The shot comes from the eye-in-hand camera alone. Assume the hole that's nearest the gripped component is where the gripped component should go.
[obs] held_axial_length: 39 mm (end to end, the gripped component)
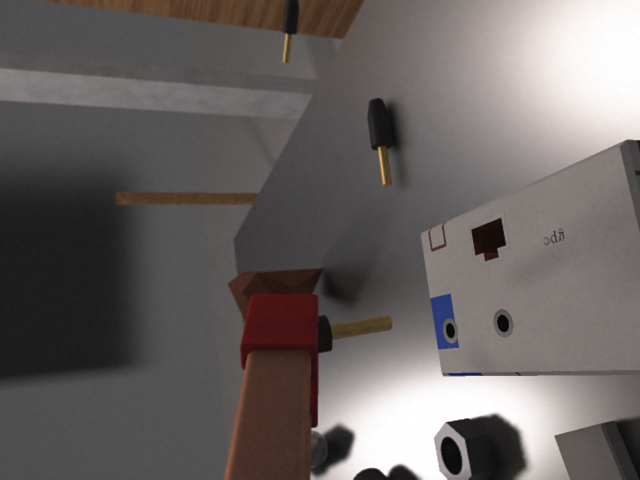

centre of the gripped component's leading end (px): [390, 322]
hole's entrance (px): [450, 330]
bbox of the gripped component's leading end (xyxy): [388, 317, 393, 327]
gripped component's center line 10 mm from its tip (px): [356, 328]
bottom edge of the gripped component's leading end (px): [391, 327]
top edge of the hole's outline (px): [449, 323]
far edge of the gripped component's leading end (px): [389, 322]
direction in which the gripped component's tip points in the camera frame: [0.96, -0.12, 0.26]
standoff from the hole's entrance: 18 mm
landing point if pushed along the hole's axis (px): [446, 317]
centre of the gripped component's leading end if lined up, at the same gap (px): [394, 336]
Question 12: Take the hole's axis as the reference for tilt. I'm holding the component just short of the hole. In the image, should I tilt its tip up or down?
Down
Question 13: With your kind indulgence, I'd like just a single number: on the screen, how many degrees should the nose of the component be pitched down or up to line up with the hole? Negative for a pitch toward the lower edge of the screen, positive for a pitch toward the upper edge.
-4°
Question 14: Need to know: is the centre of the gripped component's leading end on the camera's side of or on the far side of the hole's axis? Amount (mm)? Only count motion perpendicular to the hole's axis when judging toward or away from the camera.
1 mm to the far side
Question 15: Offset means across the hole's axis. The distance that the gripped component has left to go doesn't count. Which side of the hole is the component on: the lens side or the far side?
the far side
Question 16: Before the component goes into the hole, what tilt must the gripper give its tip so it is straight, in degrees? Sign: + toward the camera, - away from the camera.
-8°
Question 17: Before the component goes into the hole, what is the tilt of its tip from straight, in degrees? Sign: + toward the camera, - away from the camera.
+8°
